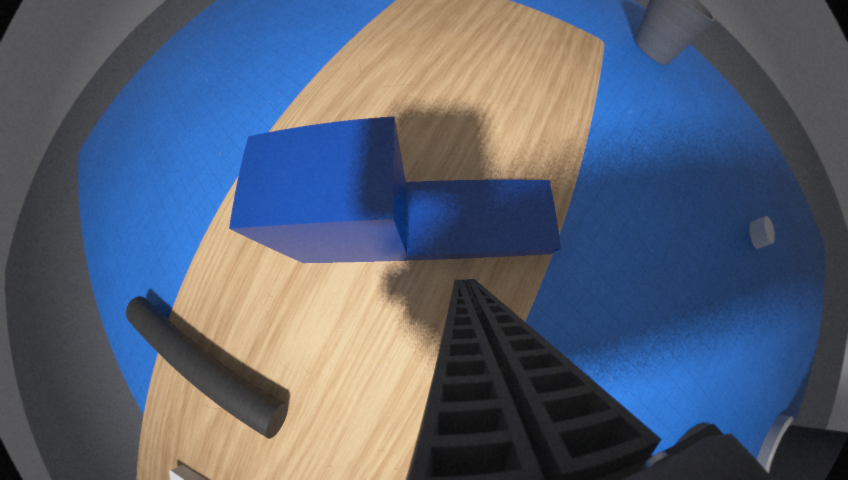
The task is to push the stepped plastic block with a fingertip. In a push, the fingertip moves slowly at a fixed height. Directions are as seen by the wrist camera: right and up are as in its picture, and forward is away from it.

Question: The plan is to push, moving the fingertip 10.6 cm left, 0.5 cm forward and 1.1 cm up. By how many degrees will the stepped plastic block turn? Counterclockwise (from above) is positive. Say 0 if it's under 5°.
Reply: 0
